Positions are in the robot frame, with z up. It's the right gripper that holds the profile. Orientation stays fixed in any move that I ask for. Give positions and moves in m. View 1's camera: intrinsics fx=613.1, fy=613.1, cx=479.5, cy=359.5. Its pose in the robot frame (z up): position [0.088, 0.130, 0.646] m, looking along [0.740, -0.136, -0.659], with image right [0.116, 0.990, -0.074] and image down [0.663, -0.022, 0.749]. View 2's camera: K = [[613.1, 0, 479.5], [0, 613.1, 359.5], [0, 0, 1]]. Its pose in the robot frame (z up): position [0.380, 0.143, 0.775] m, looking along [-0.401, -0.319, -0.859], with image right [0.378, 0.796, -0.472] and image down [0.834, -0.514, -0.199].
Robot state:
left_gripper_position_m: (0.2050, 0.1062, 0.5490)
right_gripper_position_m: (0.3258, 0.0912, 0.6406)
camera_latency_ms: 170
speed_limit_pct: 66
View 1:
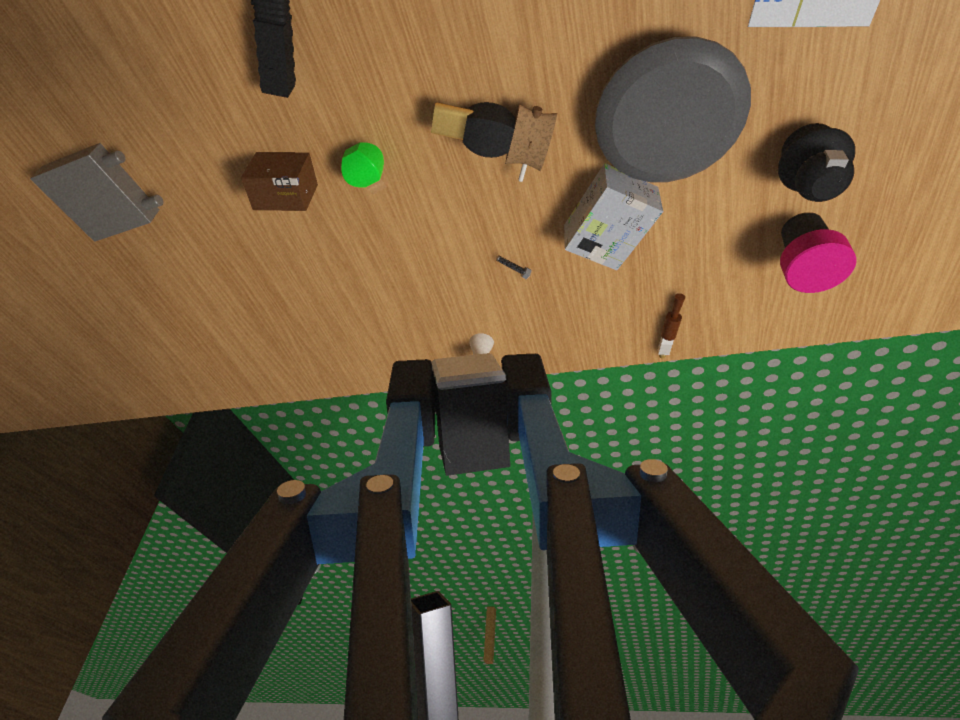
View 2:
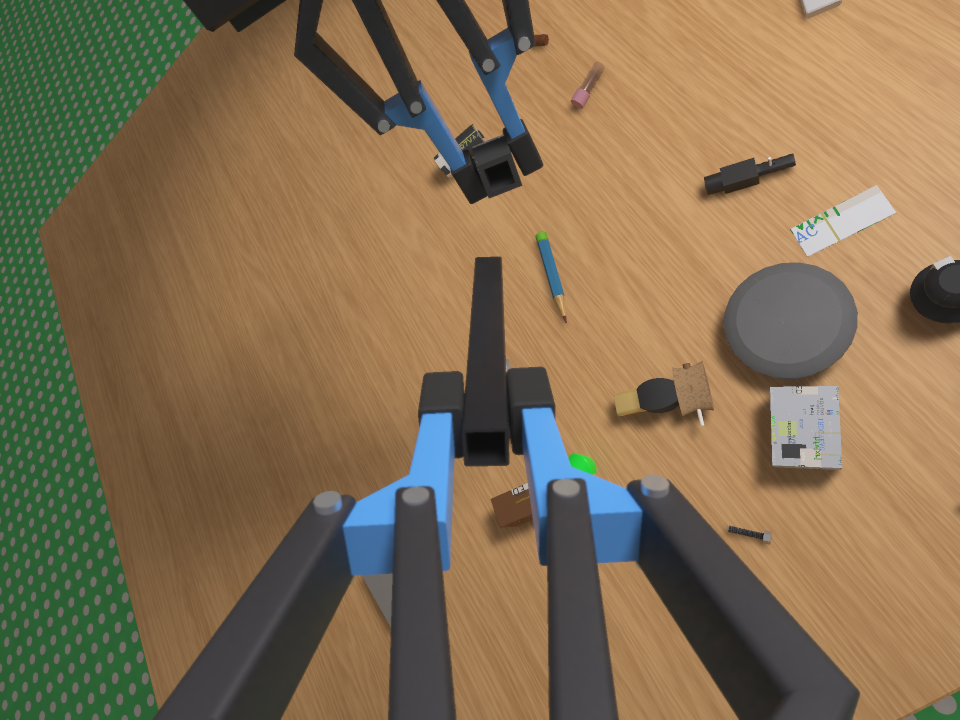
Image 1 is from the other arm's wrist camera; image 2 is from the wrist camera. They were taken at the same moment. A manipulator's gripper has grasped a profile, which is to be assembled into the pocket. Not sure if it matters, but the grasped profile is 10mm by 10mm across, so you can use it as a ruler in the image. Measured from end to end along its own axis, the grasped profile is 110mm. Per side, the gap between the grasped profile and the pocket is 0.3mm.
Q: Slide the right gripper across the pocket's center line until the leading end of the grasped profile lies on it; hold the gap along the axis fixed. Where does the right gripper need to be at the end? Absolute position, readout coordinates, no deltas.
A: (0.3224, 0.1083, 0.6464)

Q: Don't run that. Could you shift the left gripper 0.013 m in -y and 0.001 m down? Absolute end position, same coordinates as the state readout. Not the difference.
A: (0.2050, 0.0932, 0.5480)

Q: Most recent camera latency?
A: 170 ms
